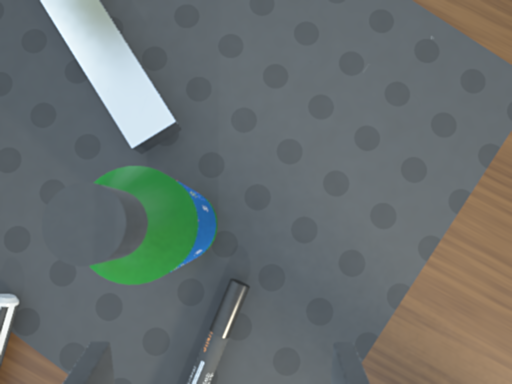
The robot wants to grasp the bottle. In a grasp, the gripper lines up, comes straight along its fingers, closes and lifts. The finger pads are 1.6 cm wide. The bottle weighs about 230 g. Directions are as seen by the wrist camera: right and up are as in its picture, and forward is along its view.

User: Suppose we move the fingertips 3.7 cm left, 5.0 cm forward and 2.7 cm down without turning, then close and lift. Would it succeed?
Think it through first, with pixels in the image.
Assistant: Open fingertips: [76, 368] and [228, 368]
Their height above the table: 11.1 cm
Way in: clear.
Between the pads: nothing. They close 4.2 cm to the side of it.
Answer: No.
